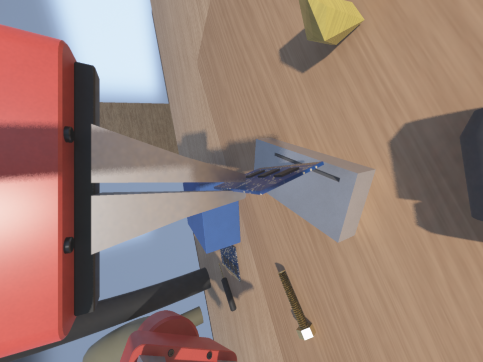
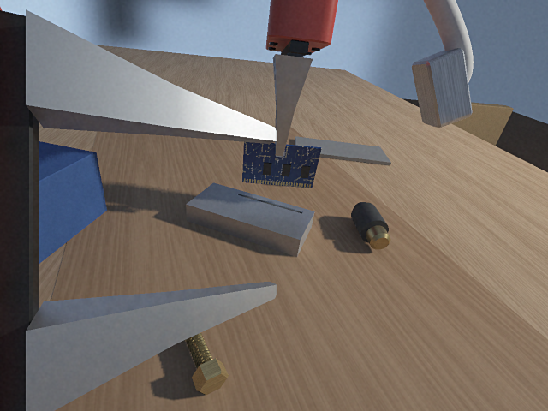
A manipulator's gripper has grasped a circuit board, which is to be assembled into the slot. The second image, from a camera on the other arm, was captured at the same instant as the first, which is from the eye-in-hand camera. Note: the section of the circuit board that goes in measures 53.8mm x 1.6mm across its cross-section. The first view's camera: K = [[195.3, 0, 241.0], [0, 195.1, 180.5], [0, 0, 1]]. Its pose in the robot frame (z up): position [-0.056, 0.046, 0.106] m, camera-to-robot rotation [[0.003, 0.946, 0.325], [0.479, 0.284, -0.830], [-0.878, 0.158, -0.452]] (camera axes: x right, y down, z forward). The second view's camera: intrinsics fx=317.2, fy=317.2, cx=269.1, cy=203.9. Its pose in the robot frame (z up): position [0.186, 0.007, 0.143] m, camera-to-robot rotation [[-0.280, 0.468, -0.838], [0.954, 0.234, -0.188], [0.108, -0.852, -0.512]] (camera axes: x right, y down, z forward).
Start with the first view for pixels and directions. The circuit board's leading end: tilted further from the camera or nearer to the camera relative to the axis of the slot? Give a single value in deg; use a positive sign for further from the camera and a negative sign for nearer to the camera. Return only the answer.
-1
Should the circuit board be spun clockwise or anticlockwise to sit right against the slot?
clockwise
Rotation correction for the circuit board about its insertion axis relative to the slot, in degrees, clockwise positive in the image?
+21
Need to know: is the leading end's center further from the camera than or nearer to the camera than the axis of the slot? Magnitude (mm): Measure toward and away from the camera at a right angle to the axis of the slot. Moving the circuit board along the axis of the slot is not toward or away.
4 mm nearer
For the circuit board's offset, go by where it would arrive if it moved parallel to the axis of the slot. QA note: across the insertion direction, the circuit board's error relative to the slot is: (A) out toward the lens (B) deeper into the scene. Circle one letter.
A
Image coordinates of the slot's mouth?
[301, 165]
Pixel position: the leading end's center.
[285, 166]
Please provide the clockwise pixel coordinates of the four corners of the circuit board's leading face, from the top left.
[260, 167], [322, 161], [323, 164], [261, 170]
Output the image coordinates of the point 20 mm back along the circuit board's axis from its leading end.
[257, 178]
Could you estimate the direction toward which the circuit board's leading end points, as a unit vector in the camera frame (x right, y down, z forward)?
[0.84, -0.35, 0.42]
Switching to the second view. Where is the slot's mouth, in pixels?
[269, 203]
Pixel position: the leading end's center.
[277, 184]
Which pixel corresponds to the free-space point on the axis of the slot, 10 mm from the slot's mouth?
[270, 192]
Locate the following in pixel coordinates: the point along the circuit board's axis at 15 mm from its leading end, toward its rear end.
[279, 169]
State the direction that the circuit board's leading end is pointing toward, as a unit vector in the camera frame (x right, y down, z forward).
[-0.09, 0.73, 0.68]
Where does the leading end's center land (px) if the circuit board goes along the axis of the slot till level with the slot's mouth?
[274, 203]
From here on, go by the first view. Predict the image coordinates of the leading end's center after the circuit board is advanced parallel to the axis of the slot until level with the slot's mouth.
[306, 163]
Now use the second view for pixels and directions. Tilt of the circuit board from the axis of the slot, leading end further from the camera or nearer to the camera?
Further
